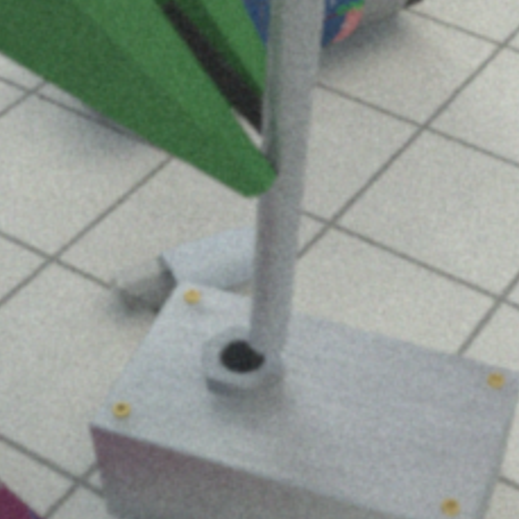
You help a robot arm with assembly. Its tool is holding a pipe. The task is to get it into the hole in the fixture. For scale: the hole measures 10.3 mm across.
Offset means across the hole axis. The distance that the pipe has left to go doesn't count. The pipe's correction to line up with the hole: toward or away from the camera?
Away

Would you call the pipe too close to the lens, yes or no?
Yes

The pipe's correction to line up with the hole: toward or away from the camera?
Away

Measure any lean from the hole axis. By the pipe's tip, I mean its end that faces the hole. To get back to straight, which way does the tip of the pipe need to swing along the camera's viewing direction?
Toward the camera

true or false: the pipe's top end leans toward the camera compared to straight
true

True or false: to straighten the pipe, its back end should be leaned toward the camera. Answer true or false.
false

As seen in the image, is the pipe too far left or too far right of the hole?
Too far right

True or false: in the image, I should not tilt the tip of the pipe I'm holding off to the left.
True
